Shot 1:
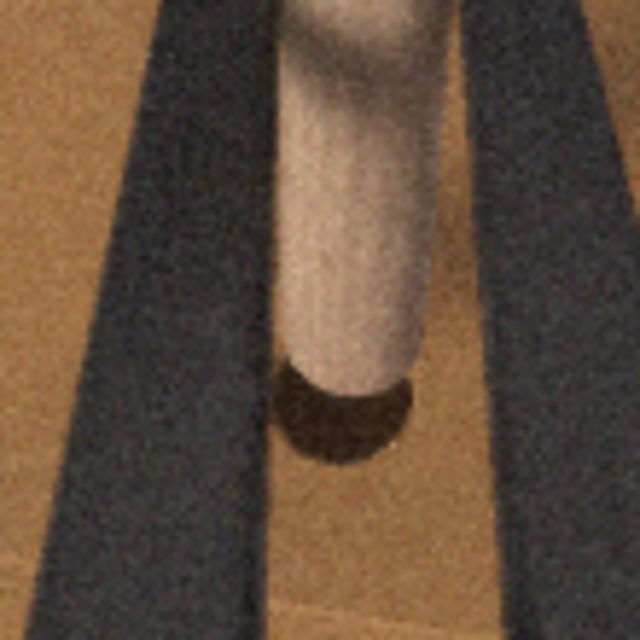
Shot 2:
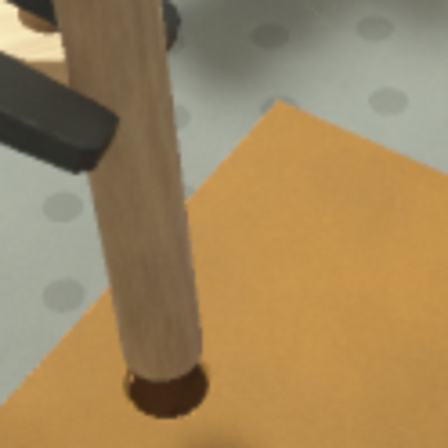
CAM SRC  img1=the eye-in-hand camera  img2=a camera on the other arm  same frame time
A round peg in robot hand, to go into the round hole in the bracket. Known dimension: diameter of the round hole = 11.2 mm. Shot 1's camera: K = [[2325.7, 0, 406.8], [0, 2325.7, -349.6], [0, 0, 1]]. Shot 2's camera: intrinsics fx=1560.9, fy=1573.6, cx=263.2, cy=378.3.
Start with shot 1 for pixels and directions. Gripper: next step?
Swing the round peg's back end 2° to the left, pivoting on its tip. Shift the round peg 1.1 mm to the left. Then guide it straight in.

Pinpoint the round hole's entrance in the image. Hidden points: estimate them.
(342, 390)

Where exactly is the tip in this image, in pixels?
(353, 328)

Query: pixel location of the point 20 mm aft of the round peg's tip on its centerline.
(359, 198)

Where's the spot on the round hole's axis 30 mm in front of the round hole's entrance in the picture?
(332, 197)

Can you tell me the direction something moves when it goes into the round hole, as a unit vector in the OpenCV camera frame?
[0.00, 0.68, 0.73]

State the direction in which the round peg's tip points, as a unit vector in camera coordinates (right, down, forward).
[-0.04, 0.67, 0.74]

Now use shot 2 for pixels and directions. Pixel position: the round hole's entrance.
(168, 383)

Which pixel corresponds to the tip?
(162, 347)

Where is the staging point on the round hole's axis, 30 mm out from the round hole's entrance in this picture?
(151, 235)

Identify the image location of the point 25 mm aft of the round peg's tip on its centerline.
(142, 222)

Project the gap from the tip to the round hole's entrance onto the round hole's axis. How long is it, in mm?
9.6 mm

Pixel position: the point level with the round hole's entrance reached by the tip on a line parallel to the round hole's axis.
(167, 390)

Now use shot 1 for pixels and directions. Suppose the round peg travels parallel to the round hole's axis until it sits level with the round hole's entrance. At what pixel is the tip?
(356, 384)

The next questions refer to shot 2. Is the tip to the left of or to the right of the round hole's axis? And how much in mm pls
0.2 mm left

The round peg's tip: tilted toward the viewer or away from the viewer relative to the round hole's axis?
away
